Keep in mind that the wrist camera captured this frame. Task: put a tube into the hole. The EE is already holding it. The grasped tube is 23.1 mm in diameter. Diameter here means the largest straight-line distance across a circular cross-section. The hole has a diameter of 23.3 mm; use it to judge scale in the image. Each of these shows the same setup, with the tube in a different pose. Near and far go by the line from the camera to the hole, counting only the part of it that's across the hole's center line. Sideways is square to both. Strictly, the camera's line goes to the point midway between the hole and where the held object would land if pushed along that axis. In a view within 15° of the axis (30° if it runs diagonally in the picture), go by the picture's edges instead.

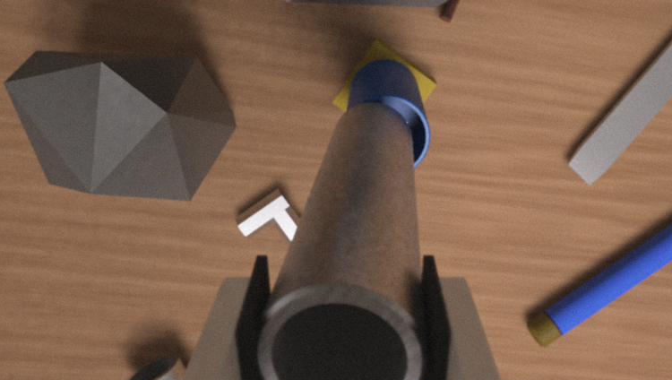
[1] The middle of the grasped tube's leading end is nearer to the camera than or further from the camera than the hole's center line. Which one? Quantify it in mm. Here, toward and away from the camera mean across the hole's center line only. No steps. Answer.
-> 0 mm
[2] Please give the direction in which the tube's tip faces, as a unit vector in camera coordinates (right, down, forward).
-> [0.07, -0.40, 0.91]

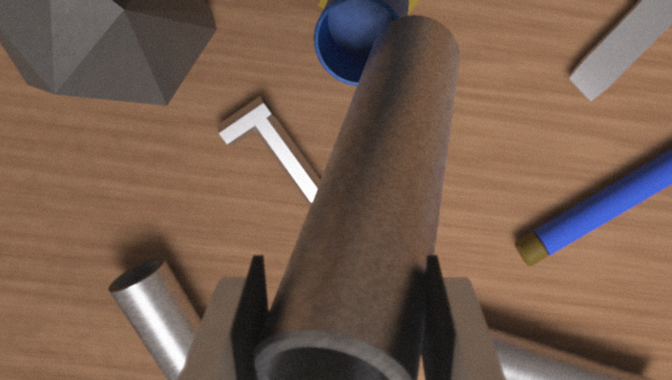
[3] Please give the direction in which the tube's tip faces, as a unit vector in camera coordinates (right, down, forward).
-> [0.20, -0.66, 0.73]

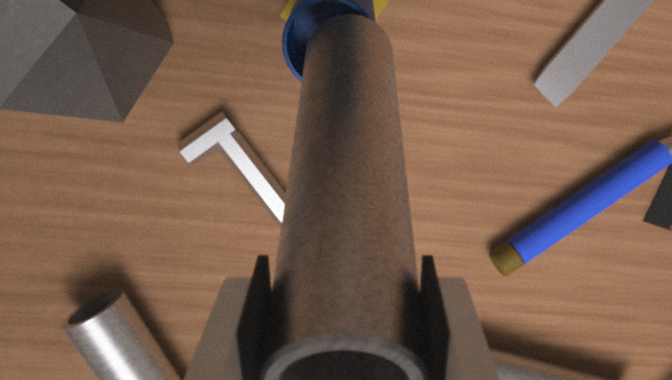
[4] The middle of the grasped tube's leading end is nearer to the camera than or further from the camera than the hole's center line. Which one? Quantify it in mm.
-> Further, 2 mm
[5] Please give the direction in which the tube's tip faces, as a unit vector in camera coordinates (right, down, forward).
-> [0.00, -0.67, 0.75]

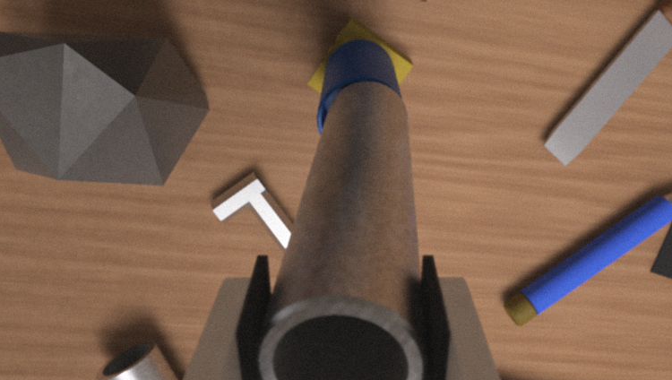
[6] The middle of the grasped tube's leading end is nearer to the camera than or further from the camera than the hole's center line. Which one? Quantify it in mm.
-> Nearer, 1 mm
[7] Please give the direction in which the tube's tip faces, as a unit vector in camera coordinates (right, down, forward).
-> [0.06, -0.47, 0.88]

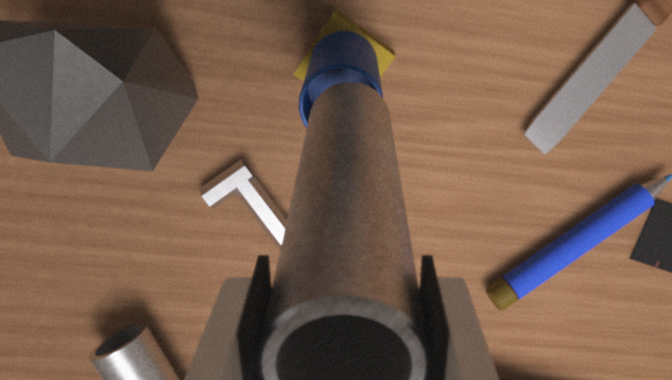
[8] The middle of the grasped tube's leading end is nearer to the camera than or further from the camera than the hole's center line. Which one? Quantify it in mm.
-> Further, 1 mm
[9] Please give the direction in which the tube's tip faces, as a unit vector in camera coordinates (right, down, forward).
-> [0.00, -0.47, 0.88]

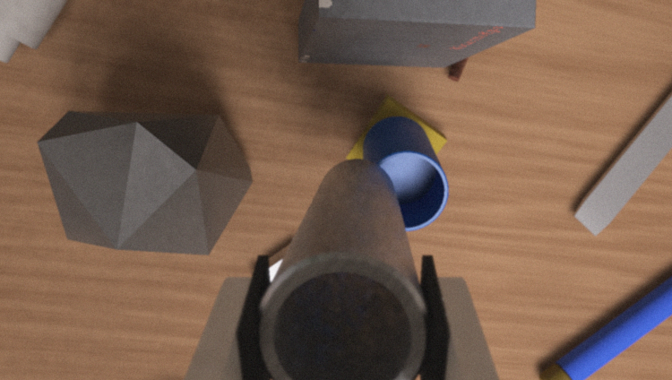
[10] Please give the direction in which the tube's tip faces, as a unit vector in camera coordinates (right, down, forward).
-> [0.02, -0.20, 0.98]

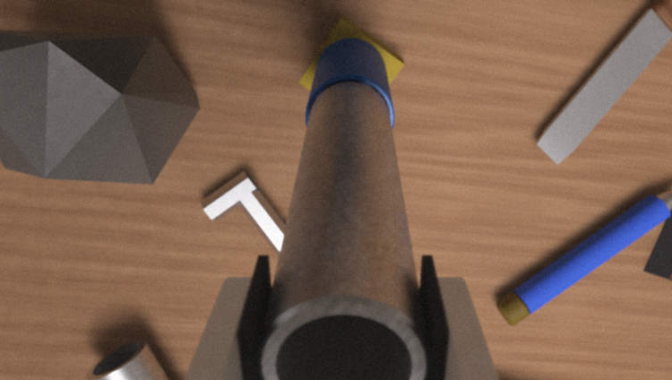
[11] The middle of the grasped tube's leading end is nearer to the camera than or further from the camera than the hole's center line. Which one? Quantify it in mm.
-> 0 mm
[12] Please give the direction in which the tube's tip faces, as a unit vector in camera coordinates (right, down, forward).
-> [0.00, -0.47, 0.88]

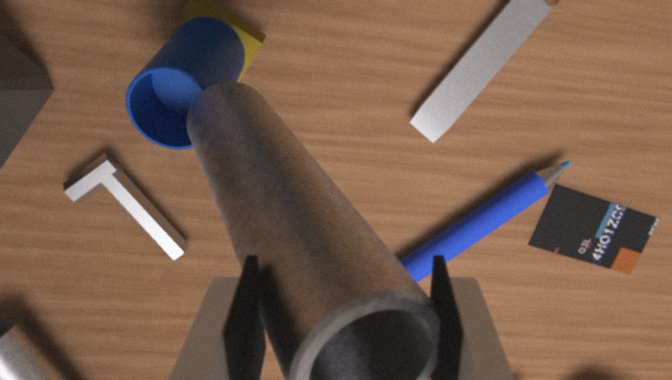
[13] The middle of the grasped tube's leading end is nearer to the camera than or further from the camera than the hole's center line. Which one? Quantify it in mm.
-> Nearer, 10 mm
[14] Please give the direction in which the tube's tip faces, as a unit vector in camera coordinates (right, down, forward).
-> [-0.38, -0.45, 0.81]
